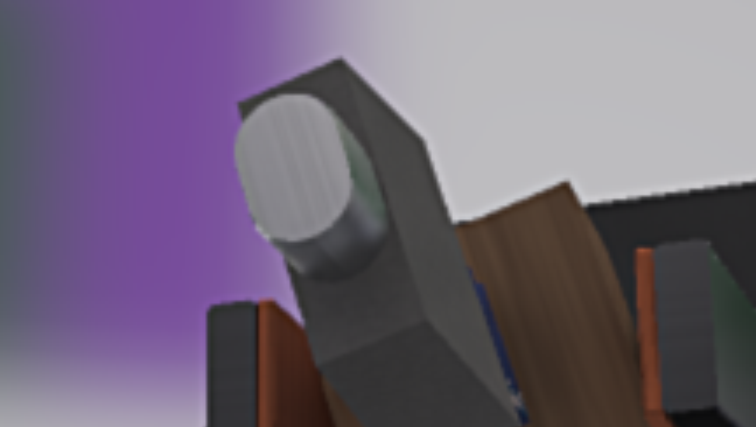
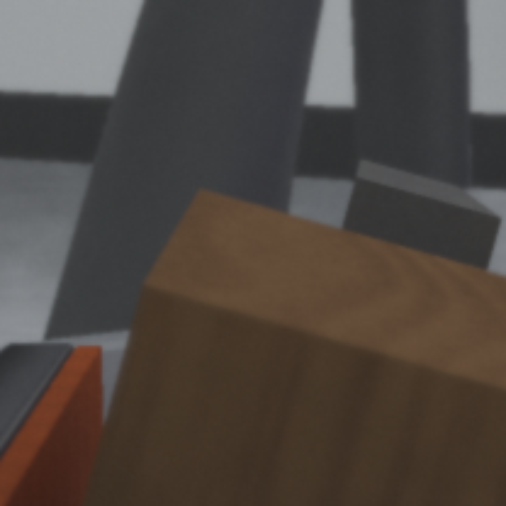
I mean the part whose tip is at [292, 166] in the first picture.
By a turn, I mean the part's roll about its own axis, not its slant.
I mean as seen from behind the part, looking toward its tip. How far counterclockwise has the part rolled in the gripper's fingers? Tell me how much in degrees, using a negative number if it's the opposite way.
-16
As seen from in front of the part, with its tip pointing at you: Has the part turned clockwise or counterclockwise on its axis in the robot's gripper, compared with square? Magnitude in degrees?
counterclockwise, 16°
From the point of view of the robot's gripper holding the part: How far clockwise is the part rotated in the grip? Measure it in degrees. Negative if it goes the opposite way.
16
